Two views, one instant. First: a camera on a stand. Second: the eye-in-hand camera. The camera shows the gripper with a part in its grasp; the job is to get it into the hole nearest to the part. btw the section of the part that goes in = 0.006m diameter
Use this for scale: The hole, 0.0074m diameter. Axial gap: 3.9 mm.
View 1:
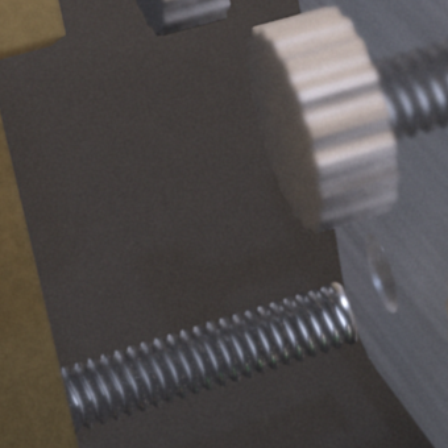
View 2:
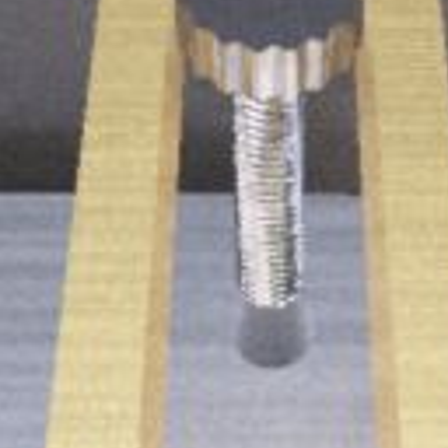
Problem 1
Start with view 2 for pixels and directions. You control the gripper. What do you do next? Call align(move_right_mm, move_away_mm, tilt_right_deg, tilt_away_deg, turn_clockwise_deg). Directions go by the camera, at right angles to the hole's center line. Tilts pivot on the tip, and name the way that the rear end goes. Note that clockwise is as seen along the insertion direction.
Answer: align(0.3, -2.6, 0, 0, 0)
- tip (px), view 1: (346, 312)
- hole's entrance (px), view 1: (381, 273)
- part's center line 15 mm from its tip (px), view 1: (185, 363)
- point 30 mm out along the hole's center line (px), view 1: (54, 376)
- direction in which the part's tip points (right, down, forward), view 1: [0.90, -0.28, 0.33]
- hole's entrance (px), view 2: (272, 329)
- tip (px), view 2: (269, 279)
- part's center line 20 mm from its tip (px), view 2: (269, 148)
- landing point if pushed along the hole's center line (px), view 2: (269, 301)
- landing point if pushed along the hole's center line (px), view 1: (386, 299)
